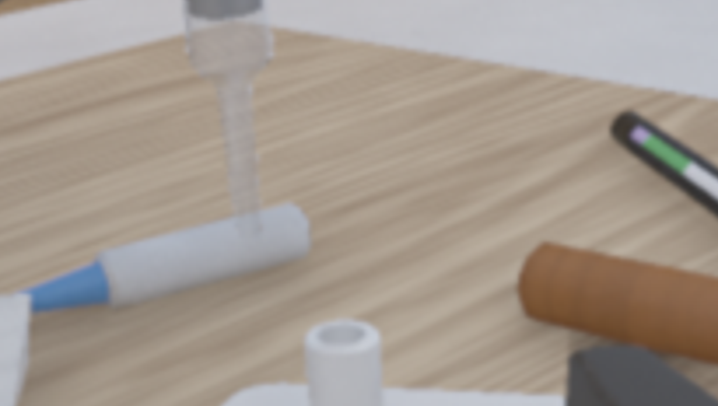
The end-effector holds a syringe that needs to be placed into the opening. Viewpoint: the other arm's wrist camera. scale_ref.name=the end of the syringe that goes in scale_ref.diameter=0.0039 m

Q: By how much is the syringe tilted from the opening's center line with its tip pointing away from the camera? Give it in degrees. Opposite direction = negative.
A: 7
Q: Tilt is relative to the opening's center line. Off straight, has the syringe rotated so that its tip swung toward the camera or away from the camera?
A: Away from the camera
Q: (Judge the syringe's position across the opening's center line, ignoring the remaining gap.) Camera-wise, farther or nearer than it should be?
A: Farther
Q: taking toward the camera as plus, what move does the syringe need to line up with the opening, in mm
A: +6 mm
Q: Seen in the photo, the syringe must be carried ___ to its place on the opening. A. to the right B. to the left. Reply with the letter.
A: A
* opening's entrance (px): (341, 334)
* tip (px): (249, 232)
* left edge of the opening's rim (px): (316, 336)
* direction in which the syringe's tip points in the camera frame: [0.09, 0.90, 0.43]
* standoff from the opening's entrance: 11 mm
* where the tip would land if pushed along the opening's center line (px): (257, 320)
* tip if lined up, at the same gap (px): (334, 243)
